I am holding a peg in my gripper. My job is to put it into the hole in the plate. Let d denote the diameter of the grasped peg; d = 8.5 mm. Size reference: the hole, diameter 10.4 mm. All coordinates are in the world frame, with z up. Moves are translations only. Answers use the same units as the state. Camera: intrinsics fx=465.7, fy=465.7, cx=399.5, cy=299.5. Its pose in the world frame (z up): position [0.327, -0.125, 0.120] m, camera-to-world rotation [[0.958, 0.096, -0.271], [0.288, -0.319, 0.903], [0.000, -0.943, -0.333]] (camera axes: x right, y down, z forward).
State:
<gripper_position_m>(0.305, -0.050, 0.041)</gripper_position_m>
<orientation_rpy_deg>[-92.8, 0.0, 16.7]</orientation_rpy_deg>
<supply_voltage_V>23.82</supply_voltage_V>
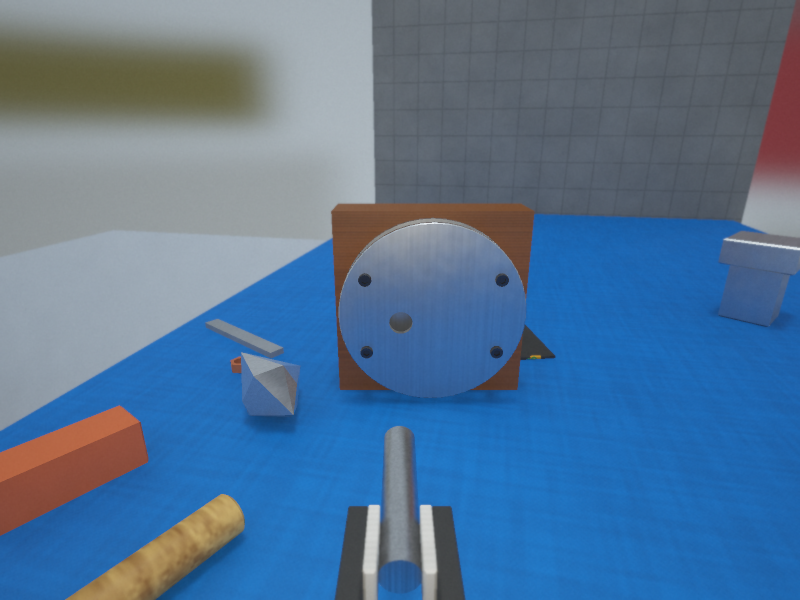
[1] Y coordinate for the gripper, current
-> -0.050 m
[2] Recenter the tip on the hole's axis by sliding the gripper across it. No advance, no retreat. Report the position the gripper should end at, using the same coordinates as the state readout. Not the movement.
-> (0.306, -0.050, 0.041)
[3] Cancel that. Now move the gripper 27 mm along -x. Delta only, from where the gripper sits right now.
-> (-0.027, 0.000, 0.000)
